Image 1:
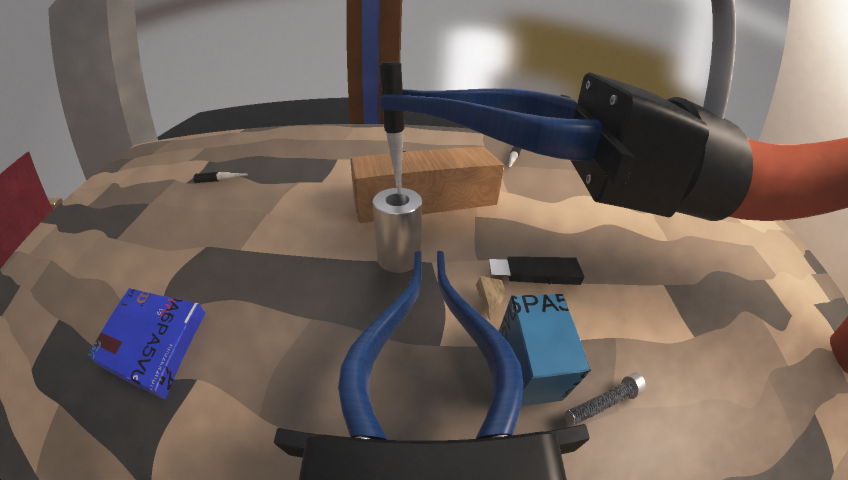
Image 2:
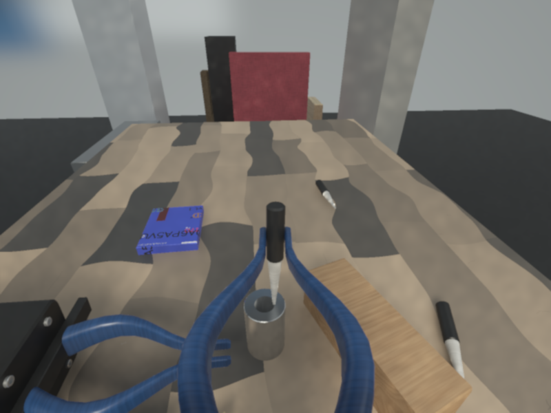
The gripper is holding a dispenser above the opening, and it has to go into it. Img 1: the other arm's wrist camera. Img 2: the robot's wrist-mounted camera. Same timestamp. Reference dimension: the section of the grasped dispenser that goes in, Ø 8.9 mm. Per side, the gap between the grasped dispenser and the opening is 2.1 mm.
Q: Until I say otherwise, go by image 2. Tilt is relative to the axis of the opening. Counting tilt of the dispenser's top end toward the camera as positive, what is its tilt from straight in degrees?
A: -4°
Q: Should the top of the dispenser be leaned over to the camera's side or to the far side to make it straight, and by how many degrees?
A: To the camera's side, 4 degrees.
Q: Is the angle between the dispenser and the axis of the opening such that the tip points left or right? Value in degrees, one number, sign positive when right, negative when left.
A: -1
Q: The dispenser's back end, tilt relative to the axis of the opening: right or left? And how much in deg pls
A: Right, 1 degree
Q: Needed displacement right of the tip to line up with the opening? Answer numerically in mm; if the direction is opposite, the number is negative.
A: -6
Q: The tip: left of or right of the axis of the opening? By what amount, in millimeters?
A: Right, 6 mm
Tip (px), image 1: (399, 193)
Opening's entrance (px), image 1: (397, 199)
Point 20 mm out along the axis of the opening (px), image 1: (396, 166)
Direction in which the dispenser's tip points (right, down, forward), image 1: [0.02, 0.80, 0.60]
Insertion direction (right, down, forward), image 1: [-0.05, 0.78, 0.62]
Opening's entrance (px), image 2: (264, 304)
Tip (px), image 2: (274, 303)
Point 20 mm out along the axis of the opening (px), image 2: (263, 282)
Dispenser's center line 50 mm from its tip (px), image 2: (275, 239)
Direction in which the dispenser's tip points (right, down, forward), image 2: [-0.02, 0.87, 0.49]
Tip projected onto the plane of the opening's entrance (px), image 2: (274, 303)
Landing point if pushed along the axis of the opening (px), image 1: (399, 194)
